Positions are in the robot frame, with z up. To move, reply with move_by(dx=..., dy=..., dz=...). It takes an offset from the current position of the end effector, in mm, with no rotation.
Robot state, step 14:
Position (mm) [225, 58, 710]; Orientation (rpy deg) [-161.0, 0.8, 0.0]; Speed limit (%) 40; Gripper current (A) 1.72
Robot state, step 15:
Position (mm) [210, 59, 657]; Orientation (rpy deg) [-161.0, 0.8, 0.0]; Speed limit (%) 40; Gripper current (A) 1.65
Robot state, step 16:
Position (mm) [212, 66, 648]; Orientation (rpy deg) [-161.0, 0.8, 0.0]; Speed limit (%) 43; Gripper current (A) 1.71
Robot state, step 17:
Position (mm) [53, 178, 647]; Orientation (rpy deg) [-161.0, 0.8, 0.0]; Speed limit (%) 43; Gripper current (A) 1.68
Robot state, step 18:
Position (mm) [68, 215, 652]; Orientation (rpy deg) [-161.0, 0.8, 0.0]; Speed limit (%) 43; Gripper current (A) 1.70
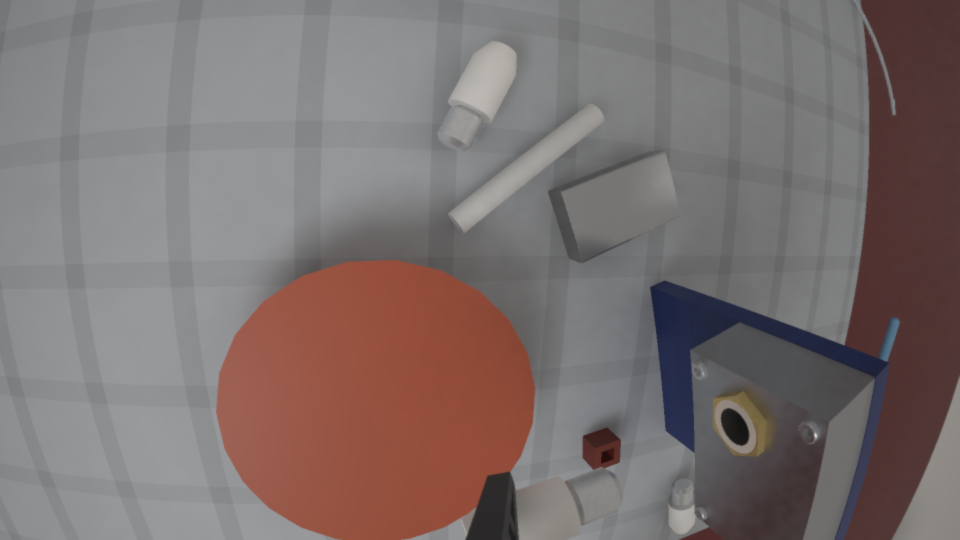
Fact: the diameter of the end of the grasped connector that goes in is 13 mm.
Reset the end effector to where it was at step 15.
move_by(dx=142, dy=-156, dz=5)

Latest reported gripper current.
1.70 A
